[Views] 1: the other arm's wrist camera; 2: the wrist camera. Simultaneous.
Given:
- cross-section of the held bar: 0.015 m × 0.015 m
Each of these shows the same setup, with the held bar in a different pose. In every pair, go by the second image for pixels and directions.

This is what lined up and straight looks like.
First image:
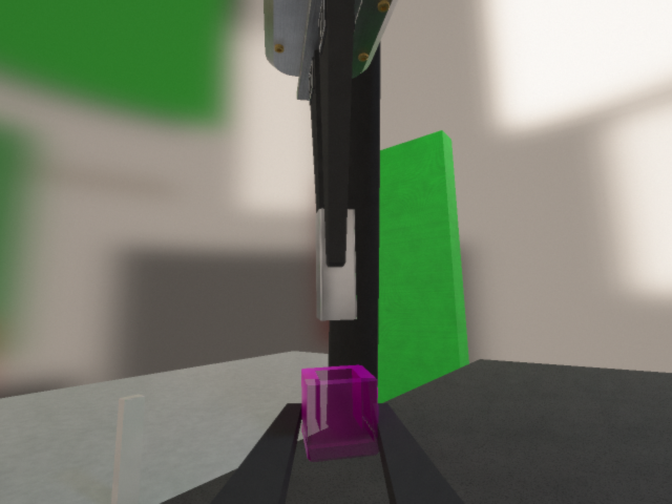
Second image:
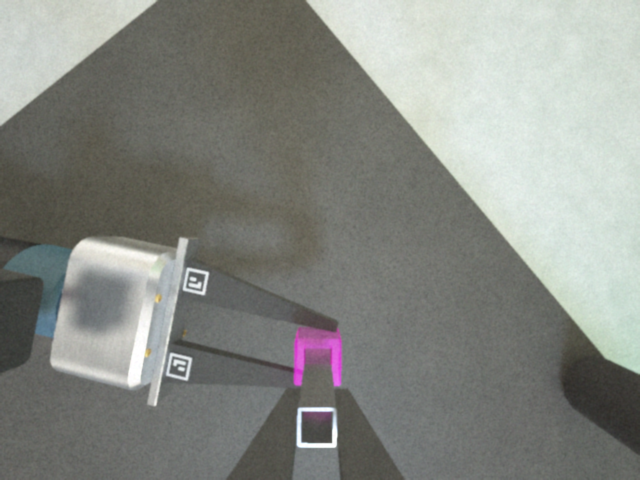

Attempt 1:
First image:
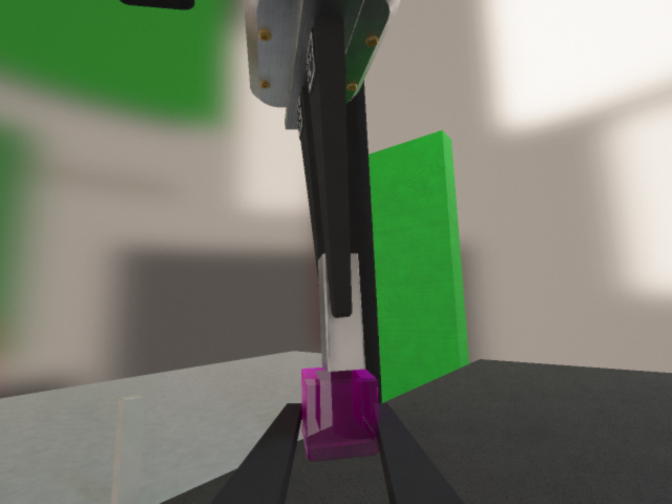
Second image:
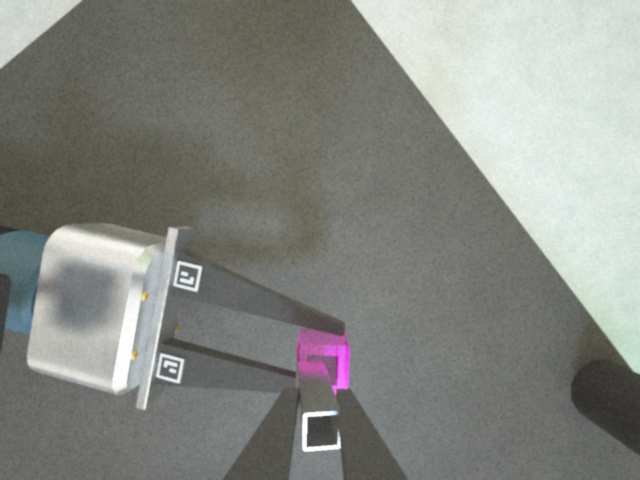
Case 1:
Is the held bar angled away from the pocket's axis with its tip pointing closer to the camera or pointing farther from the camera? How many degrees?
0°
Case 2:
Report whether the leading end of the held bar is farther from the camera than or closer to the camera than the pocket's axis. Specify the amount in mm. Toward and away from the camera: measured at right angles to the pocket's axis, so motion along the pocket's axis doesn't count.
1.3 mm farther
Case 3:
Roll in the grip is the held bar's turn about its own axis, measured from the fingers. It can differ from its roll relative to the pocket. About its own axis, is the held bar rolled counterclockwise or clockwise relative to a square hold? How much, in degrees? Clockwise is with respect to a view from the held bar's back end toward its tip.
0°
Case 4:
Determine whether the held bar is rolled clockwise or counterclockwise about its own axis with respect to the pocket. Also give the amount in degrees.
1° counterclockwise
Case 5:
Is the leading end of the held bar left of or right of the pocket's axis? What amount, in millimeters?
6.5 mm left
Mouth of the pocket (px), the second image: (322, 370)
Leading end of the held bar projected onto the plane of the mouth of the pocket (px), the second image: (310, 372)

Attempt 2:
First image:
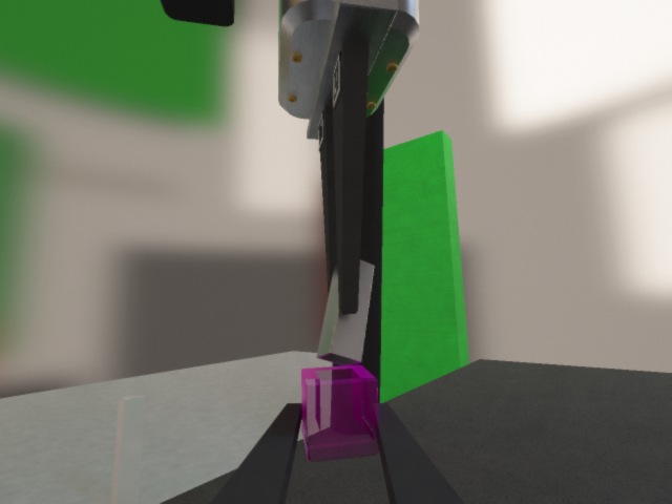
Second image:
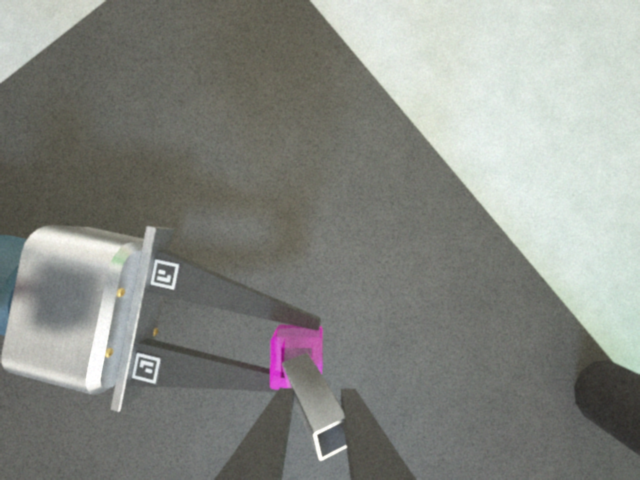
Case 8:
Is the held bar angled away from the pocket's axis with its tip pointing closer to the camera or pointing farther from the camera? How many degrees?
12° closer
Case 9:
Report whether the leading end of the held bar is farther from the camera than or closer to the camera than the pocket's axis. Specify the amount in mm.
0.7 mm farther
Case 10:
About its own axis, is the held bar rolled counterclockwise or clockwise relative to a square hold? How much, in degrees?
11° counterclockwise
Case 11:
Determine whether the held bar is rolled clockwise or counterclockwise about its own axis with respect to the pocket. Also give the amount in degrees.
14° counterclockwise
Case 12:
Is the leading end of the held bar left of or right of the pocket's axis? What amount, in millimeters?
1.5 mm right
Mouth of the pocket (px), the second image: (296, 363)
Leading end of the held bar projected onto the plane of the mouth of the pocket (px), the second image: (298, 365)

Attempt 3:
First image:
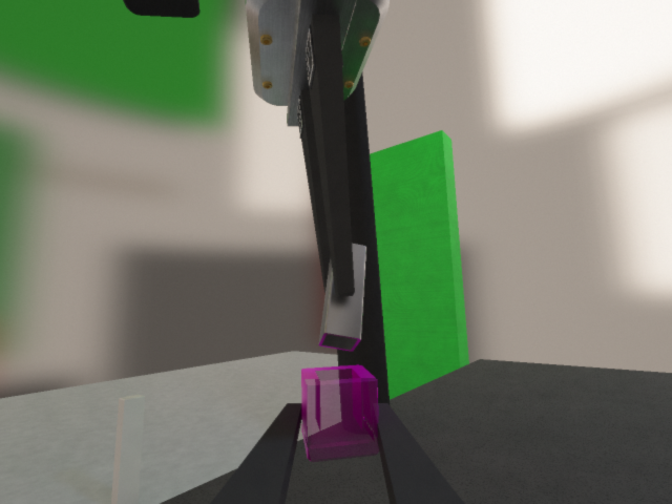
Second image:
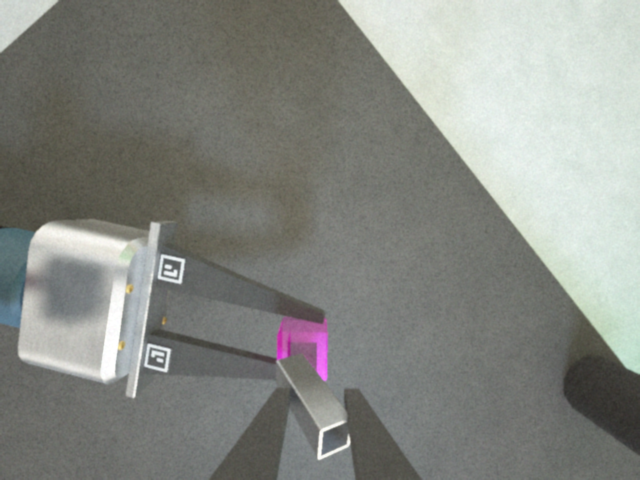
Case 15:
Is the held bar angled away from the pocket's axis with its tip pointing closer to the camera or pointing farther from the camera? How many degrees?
9° closer
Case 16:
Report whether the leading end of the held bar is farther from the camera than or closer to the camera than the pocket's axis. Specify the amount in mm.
0.9 mm farther
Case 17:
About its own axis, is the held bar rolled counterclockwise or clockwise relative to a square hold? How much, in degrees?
3° clockwise
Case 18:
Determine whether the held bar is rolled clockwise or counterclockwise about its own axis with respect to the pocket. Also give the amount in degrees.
0°
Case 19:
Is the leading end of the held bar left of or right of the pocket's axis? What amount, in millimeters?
5.5 mm left
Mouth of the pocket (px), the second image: (302, 356)
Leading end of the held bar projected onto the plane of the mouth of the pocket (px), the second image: (292, 356)
